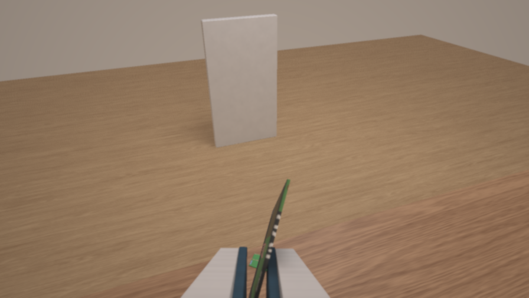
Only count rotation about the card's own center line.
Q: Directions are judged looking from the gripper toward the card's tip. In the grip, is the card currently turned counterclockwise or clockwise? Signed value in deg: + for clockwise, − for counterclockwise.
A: 16

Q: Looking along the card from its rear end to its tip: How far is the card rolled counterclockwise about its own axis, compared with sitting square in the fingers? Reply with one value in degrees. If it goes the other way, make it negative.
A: -16

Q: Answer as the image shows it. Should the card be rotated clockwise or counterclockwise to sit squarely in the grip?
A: Counterclockwise

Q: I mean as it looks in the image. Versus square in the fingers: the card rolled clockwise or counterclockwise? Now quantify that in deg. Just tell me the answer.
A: Clockwise, 16°
